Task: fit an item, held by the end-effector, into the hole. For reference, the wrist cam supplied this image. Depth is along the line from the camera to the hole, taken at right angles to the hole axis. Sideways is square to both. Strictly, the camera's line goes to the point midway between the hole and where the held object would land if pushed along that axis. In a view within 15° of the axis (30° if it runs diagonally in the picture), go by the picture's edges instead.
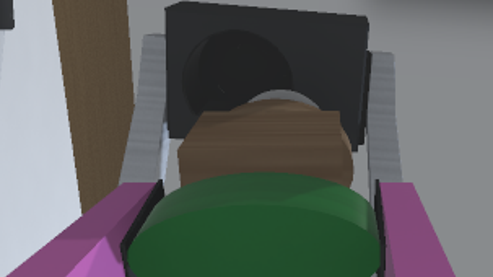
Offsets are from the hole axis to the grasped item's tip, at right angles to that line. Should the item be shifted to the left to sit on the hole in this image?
Yes
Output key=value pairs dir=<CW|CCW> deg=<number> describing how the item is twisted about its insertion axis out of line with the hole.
dir=CCW deg=4.7
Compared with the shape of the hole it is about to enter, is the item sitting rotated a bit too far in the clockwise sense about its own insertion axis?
No
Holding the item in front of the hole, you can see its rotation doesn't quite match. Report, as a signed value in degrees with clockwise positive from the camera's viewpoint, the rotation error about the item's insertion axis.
-4.7 degrees
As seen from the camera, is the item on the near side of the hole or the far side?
far
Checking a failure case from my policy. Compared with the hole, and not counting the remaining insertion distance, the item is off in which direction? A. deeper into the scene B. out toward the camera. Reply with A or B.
A
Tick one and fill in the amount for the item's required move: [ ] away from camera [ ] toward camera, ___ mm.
Toward camera, 6.1 mm
